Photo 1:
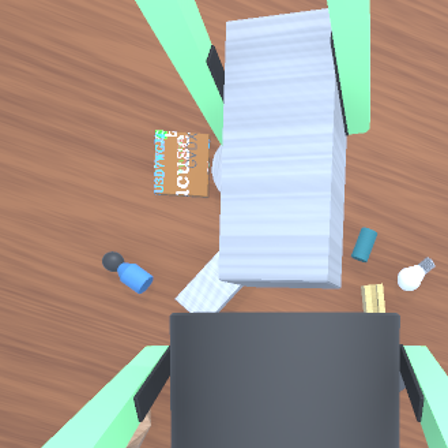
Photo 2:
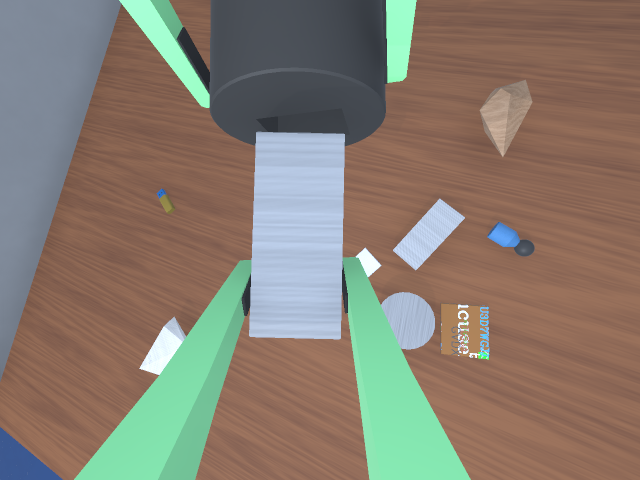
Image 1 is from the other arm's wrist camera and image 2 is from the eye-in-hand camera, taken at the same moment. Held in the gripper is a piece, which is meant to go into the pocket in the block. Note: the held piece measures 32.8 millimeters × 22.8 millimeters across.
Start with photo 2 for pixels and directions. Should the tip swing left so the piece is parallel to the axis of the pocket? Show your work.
Tip at [302, 143]
50 mm back along its center line: [299, 266]
If it were straight, that would be at [303, 266]
The difference has a component of 4.4 px left
At about 2.52 px/mm, that's 4.4 / 2.52 = 1.7 mm
Its tail end leans asin(1.7 / 50) = 2° that way, so its tip points right
Answer: yes
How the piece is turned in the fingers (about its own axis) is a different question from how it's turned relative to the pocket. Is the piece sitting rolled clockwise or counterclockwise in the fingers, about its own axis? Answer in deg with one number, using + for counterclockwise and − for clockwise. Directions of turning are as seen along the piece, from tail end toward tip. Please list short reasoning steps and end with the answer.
Across its tip, its midline runs from [263, 142] to [341, 144]
Square in the fingers, that would run from [263, 142] to [341, 144]
So it's rolled about 0°
Answer: 0
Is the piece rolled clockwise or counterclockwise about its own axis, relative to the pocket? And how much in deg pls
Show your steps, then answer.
Across its tip, its midline runs from [263, 142] to [341, 144]
Matched to the pocket, that would run from [266, 145] to [341, 141]
So it's rolled about 13° clockwise
Answer: clockwise, 13 degrees
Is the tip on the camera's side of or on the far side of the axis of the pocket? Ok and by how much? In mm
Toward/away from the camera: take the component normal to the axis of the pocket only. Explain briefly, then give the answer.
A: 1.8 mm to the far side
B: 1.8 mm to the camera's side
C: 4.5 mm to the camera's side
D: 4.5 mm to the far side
Photo 2: tip at [302, 143], pocket at [305, 127]
Photo 1: tip at [283, 285], pocket at [283, 313]
Let g be the gap along the axis, d the offset away from photo 2's camera, and s the offset to the right in photo 2
s ≈ -1.5 mm
In photo 2 it looks 6.2 mm out along the axis: 0.91 g + 0.41 d = 6.2
In photo 1 it looks 8.9 mm out along the axis: 1.0 g - 0.01 d = 8.9
Solving: g = 8.9 mm, d = -4.5 mm
Answer: C
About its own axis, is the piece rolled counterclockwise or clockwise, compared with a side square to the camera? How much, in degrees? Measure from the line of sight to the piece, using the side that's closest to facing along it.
counterclockwise, 4 degrees
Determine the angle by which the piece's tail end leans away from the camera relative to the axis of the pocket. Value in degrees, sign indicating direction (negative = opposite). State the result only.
1
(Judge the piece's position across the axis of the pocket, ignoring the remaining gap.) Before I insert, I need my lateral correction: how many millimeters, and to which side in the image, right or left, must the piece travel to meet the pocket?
1.5 mm, right
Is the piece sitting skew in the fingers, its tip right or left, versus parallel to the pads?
right
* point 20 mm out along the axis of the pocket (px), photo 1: [283, 251]
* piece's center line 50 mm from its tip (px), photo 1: [288, 123]
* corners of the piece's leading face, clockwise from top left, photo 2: [257, 131], [343, 133], [339, 153], [268, 151]
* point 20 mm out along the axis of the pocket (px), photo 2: [306, 173]
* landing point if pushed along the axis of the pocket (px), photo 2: [302, 122]
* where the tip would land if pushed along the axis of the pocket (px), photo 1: [283, 313]
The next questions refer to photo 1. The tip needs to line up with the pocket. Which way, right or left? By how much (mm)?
right, 0.3 mm
